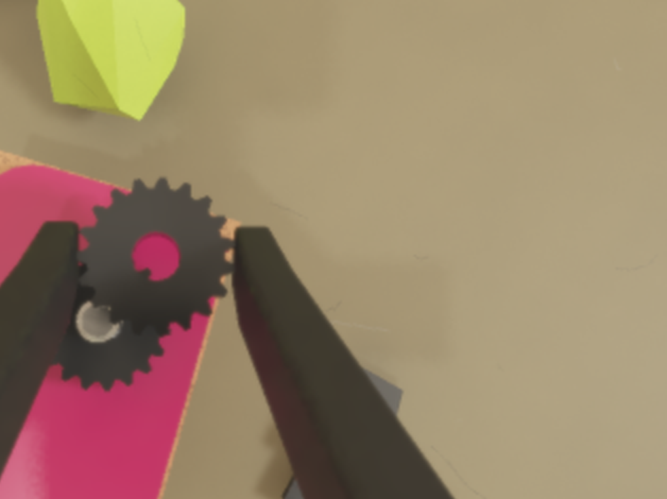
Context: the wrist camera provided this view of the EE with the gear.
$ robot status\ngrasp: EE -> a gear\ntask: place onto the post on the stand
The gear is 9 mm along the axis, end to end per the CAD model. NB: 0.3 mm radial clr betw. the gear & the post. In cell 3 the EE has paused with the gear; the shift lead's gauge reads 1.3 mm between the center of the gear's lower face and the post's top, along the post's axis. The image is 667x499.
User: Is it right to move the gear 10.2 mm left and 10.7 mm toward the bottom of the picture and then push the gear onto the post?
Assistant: Yes. It's already straight, so go ahead.
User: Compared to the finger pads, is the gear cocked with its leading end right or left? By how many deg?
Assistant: 0°
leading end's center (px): (156, 259)
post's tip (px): (97, 320)
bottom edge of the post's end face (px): (97, 337)
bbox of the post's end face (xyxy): [81, 304, 114, 337]
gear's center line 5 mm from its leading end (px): (156, 257)
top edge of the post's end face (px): (98, 304)
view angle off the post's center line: 3°
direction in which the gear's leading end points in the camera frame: [-0.04, 0.14, 0.99]
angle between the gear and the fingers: 27°
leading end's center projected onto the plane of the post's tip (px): (156, 259)
